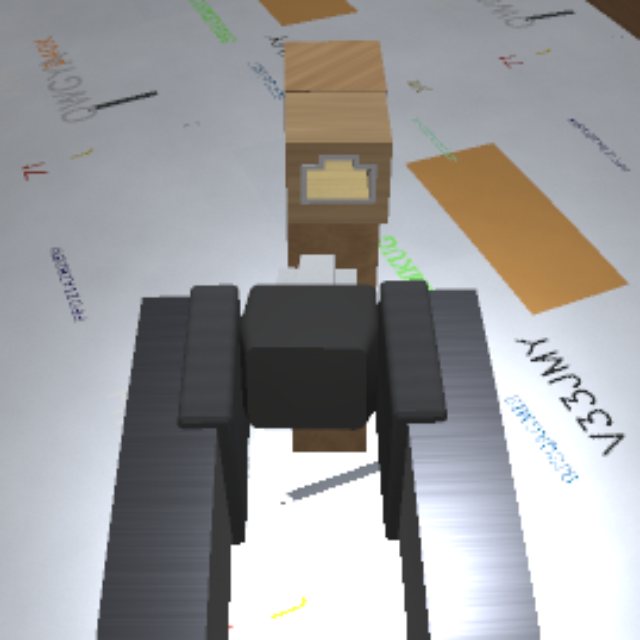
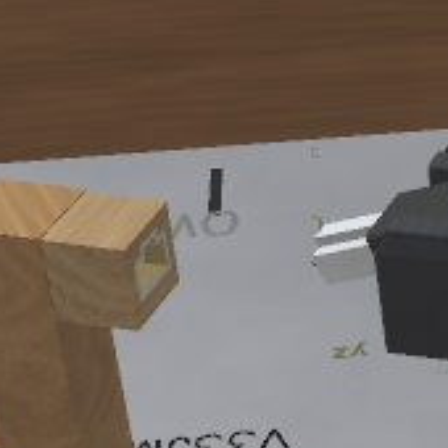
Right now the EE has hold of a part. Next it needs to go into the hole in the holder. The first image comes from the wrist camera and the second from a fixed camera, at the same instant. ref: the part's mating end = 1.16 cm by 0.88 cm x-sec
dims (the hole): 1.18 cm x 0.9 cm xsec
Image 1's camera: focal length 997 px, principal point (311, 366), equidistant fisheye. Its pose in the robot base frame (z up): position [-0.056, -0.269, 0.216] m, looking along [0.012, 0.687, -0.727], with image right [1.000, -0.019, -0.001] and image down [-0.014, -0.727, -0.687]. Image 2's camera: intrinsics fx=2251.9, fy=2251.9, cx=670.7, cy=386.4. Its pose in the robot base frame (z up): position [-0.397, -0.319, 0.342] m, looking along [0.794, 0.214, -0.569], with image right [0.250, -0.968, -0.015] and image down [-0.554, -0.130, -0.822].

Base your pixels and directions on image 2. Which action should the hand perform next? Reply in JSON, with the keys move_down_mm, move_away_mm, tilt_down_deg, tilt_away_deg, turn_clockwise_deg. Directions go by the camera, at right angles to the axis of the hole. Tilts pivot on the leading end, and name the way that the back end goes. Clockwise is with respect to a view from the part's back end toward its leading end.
{"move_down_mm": 6.7, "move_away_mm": 10.3, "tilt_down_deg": 15, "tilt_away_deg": 15, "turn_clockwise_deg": 1}
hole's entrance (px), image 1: (338, 184)
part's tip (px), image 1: (318, 288)
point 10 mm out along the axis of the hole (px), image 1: (340, 216)
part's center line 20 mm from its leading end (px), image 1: (312, 342)
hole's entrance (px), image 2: (152, 266)
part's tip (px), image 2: (331, 255)
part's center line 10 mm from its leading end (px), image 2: (373, 246)
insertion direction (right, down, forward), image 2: [-0.97, -0.13, 0.21]
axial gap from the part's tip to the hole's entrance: 41.8 mm
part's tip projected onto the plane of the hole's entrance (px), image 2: (133, 230)
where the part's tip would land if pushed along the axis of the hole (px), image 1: (312, 134)
